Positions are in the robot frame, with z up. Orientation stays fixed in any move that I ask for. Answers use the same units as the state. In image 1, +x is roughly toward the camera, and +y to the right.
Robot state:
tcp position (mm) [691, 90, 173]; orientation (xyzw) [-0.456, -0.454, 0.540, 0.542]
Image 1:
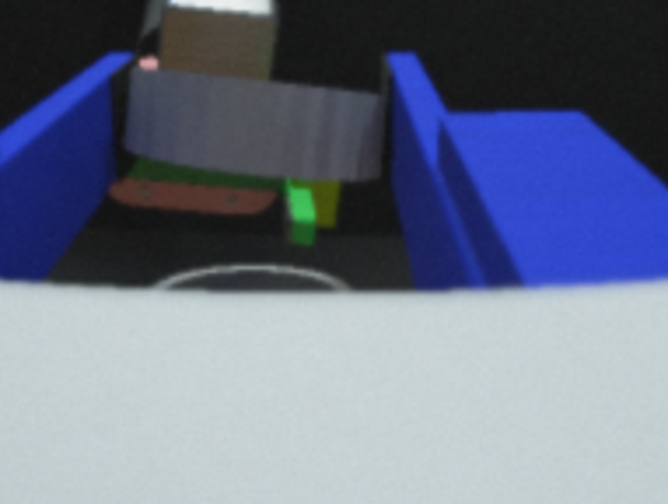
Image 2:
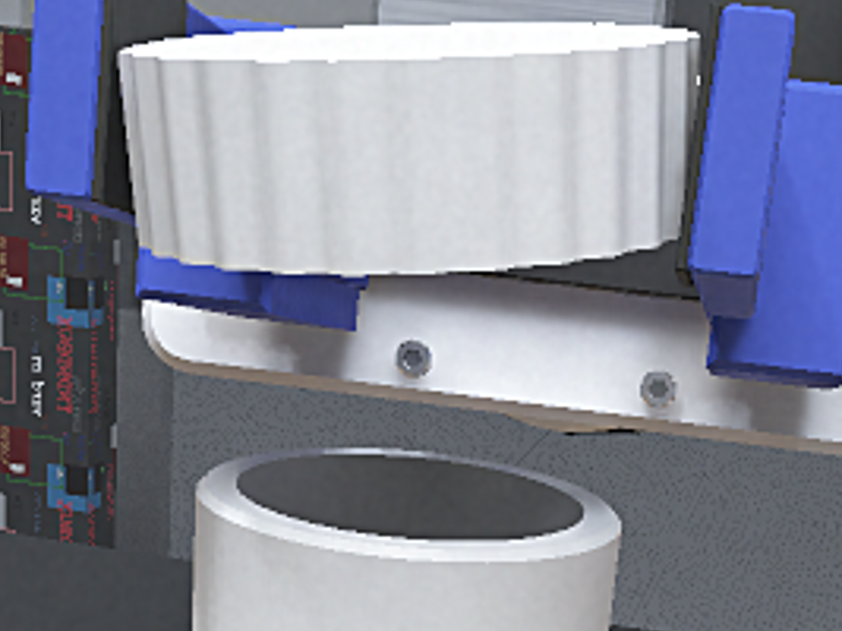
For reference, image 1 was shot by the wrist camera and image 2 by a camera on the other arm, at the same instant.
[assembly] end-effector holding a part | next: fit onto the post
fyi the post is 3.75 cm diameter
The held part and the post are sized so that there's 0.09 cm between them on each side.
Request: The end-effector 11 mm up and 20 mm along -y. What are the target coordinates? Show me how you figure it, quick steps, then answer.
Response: Now at [691, 90, 173]
Move by [0, -20, 11]
x: 691 + 0 = 691
y: 90 - 20 = 70
z: 173 + 11 = 184
Answer: [691, 70, 184]
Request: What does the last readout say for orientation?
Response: [-0.456, -0.454, 0.540, 0.542]
